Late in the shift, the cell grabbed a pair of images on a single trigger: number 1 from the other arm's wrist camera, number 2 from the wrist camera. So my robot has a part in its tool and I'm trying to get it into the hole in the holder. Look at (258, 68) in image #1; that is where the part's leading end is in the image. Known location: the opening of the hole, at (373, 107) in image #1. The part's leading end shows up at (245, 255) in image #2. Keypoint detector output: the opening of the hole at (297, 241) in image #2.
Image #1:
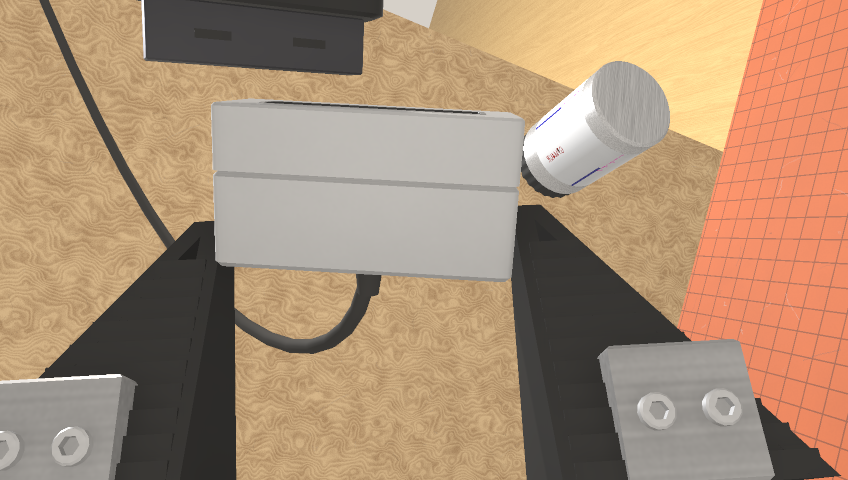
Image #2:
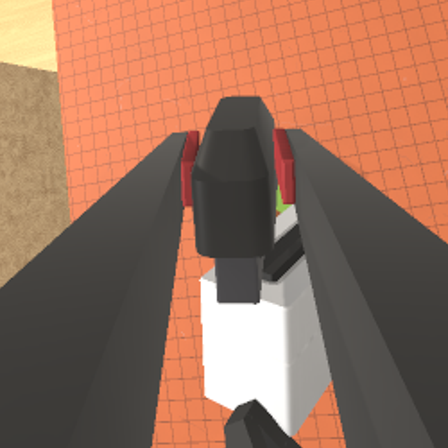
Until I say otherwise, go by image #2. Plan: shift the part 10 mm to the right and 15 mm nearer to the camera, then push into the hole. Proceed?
No. That move goes the wrong way. Turn the part 28° clockwise, as seen from its rear end. Move the part 10 mm to the right and 15 mm further from the camera. Then guide it straight in.
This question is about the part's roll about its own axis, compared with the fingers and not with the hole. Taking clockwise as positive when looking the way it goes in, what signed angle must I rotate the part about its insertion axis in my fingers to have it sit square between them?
-6°
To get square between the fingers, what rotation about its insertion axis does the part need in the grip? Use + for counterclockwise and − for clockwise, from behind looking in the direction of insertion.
6°
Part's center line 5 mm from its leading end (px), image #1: (257, 34)
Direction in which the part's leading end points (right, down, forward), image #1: [-0.05, 0.98, 0.21]
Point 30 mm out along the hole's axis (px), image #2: (292, 100)
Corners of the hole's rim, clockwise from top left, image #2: (240, 272), (314, 208), (344, 215), (274, 283)
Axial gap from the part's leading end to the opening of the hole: 5 mm
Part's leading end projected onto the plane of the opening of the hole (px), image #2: (246, 281)
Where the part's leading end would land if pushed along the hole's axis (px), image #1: (258, 101)
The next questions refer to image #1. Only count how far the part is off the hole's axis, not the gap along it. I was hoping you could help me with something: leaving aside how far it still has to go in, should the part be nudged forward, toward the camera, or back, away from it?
forward
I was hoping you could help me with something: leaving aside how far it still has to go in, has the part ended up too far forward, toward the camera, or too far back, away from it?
back
